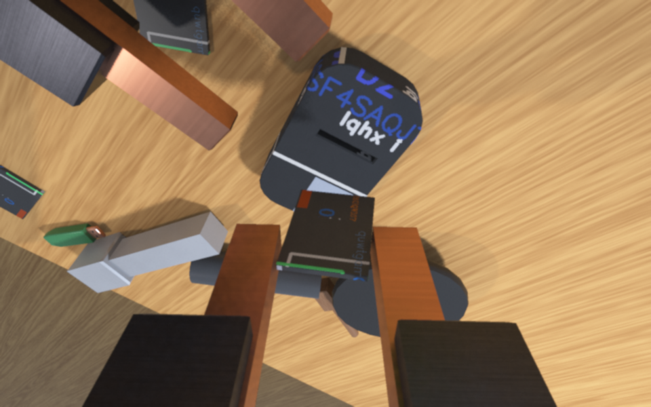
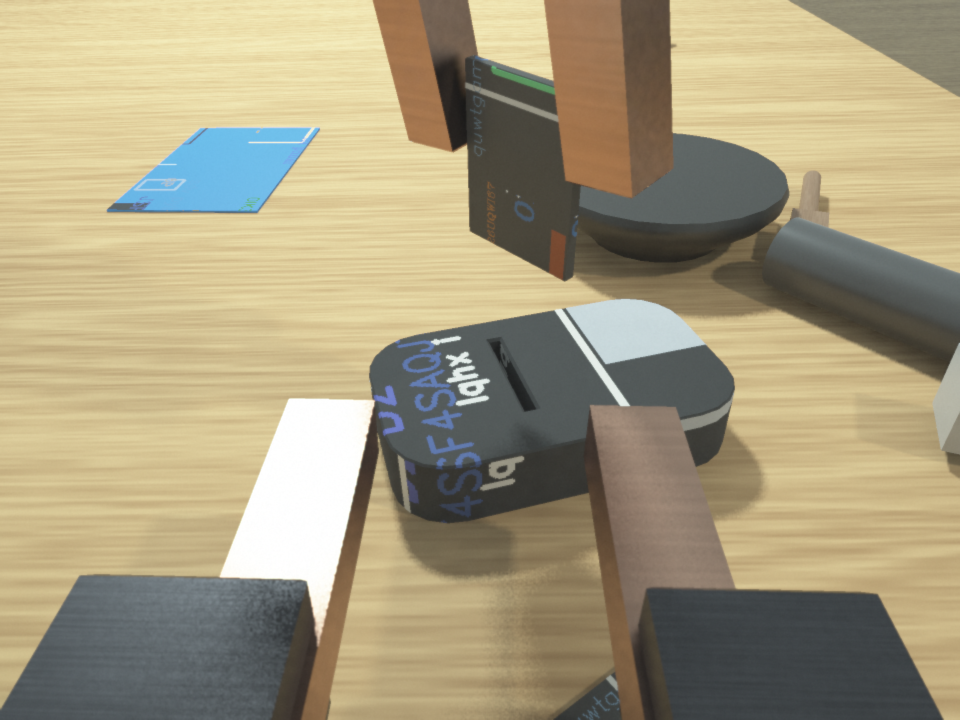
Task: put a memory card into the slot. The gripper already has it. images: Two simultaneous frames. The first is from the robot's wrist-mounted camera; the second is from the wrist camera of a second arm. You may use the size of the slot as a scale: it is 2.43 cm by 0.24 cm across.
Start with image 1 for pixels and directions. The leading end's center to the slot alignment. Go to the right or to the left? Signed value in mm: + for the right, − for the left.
1.4

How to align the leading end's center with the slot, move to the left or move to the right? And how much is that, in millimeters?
Right, 1.4 mm

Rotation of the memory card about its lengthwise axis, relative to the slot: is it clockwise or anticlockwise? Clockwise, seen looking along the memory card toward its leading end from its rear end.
Anticlockwise

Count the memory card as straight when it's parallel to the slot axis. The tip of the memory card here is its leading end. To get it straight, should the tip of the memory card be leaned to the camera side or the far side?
Lean it 2° to the camera side.

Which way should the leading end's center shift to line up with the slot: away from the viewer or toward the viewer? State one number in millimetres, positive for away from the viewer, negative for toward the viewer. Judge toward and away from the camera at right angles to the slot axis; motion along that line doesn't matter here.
-0.6

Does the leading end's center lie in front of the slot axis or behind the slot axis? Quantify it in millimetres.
Behind, 0.6 mm

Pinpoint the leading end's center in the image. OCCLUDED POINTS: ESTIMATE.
(337, 195)

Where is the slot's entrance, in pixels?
(346, 146)

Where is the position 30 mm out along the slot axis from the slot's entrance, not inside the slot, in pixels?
(341, 200)

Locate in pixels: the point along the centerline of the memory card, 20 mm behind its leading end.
(328, 239)

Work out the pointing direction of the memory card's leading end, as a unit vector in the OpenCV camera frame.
[0.16, -0.64, 0.75]

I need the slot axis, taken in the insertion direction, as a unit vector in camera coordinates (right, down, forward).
[0.10, -0.68, 0.73]

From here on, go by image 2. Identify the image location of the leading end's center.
(518, 253)

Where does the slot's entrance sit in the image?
(511, 371)

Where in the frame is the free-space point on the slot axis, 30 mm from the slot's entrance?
(511, 239)

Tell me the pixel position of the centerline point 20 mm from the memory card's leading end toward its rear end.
(521, 148)

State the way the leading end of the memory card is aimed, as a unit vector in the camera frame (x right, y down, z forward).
[0.01, 0.76, 0.65]

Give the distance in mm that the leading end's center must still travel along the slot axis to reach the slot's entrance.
27.3 mm

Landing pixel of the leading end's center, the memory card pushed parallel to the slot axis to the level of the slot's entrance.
(518, 373)

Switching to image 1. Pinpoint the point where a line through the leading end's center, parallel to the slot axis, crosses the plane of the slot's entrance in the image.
(342, 147)

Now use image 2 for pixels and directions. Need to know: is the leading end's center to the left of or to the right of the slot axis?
Right

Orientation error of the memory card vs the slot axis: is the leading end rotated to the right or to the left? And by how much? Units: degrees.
Left, 1 degree

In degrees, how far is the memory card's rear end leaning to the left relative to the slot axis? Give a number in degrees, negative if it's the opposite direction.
-1
